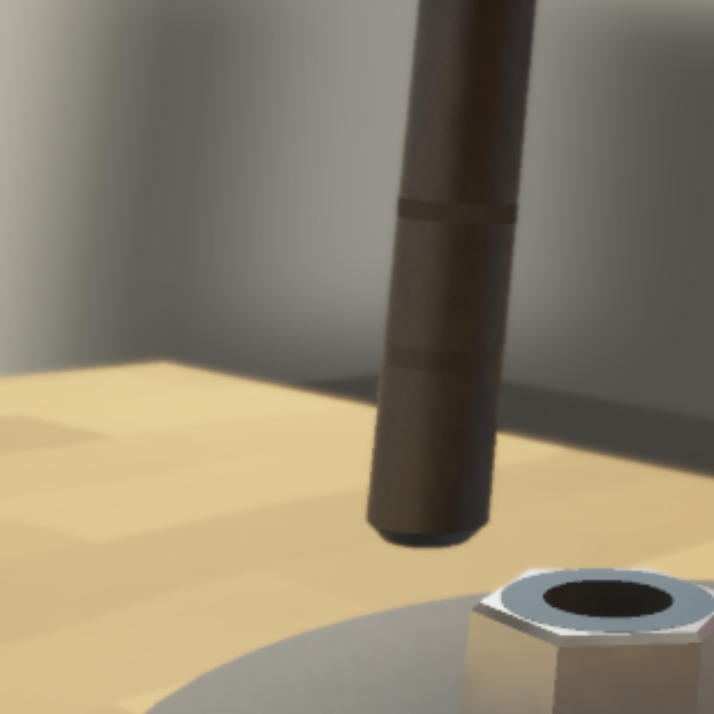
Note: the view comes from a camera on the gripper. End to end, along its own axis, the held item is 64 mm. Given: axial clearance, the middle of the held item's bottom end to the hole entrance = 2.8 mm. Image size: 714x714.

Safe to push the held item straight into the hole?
Not yet. Shift the held item 0.98 cm right. Then guide it straight in.

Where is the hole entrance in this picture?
(608, 599)

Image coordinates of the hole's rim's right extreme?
(673, 600)

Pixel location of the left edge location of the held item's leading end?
(382, 536)

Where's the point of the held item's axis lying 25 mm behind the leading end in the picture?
(472, 60)

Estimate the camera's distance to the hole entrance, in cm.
9.2 cm

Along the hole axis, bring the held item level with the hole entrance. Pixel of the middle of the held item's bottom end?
(420, 594)

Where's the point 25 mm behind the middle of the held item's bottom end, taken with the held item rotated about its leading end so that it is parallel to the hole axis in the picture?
(472, 60)
